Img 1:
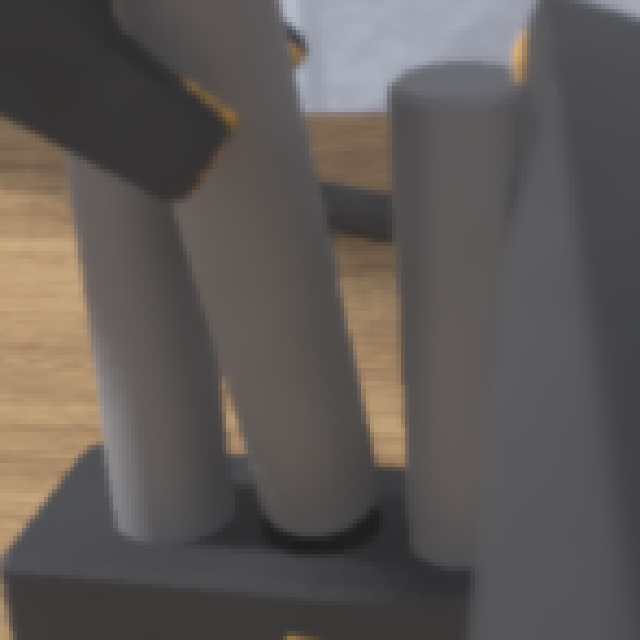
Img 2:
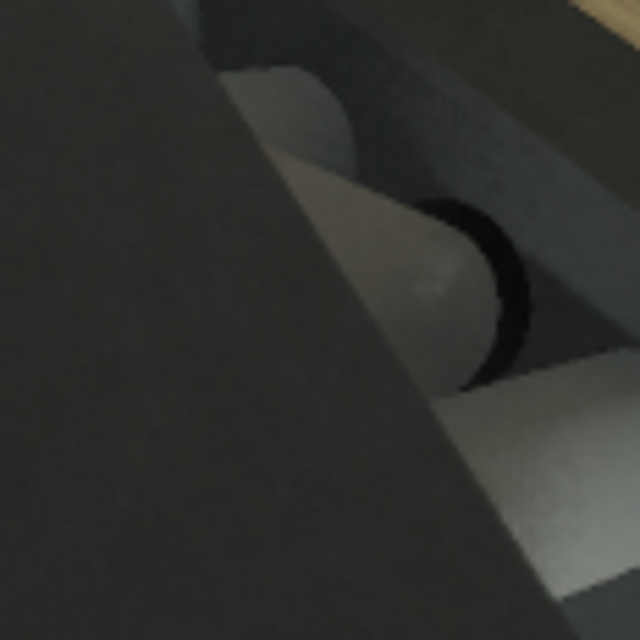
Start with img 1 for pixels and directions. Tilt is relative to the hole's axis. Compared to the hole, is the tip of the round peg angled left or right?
Right.
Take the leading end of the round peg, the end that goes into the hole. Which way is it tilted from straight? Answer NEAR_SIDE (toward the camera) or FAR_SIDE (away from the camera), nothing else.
FAR_SIDE
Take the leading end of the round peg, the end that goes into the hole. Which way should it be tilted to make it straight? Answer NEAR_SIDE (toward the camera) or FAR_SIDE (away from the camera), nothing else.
NEAR_SIDE
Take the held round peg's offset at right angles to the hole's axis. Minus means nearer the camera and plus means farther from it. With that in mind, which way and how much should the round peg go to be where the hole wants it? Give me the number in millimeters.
-1 mm
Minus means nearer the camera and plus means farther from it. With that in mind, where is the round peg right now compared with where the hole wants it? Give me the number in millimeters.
+1 mm
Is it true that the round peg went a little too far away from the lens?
Yes
